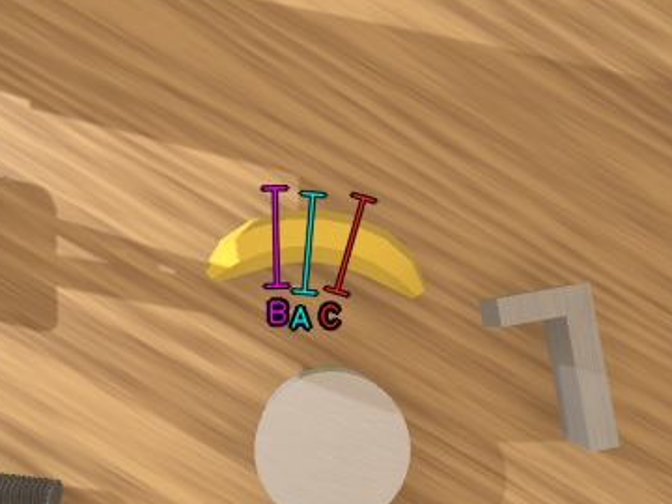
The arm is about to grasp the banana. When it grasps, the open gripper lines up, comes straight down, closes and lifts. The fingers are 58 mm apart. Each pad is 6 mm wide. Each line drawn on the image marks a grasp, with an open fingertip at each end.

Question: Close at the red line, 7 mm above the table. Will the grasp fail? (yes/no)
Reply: no
